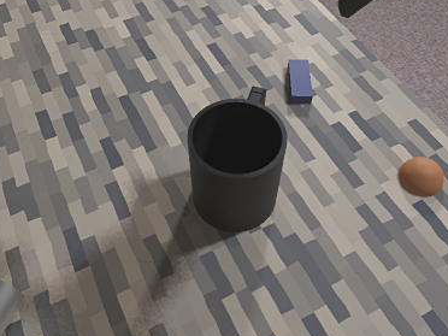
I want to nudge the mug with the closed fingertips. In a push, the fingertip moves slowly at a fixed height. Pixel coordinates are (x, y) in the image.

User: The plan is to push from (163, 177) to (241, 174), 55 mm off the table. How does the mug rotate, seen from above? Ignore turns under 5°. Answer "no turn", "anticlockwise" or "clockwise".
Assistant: anticlockwise
